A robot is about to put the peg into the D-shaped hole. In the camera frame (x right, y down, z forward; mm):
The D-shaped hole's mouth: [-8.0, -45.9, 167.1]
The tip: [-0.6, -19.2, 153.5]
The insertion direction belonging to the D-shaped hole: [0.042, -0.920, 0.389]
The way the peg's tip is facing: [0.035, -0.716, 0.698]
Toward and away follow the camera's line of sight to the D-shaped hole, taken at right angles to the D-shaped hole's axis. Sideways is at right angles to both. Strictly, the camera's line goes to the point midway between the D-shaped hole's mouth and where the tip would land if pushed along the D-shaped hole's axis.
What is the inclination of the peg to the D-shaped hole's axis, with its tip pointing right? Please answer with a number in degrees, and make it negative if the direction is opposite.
1
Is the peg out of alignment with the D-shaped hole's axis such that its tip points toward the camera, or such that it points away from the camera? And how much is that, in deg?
21 deg away
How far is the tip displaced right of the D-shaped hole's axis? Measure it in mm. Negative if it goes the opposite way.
8.5
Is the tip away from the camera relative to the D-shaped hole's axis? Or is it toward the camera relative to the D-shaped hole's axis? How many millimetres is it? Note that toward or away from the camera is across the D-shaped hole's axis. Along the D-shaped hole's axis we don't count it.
2.6 mm toward
